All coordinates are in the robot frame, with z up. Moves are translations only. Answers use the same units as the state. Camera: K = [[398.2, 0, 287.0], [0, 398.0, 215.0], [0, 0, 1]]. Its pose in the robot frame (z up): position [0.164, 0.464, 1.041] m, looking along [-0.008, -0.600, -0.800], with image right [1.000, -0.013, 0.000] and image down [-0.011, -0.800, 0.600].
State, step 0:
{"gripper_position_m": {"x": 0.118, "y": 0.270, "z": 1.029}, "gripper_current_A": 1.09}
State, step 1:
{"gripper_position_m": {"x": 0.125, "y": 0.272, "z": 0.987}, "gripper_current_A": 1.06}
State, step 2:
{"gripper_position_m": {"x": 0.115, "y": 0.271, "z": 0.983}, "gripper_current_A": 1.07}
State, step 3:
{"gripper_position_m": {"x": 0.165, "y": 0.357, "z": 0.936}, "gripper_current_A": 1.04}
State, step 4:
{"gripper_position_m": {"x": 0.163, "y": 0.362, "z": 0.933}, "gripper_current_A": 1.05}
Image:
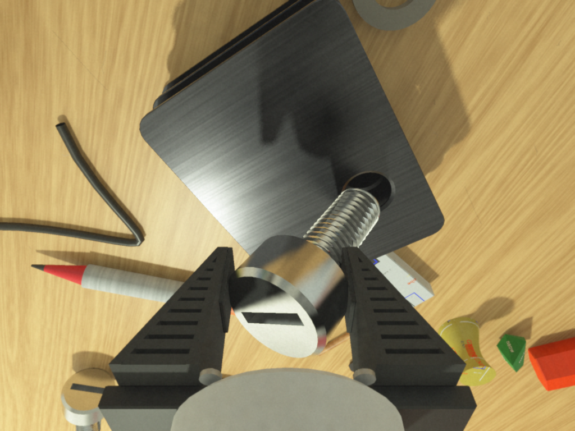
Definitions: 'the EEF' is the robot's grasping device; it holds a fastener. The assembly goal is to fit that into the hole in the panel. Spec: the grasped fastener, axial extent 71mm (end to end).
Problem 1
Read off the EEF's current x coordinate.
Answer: 0.163
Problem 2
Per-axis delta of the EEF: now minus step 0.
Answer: {"x": 0.045, "y": 0.092, "z": -0.096}
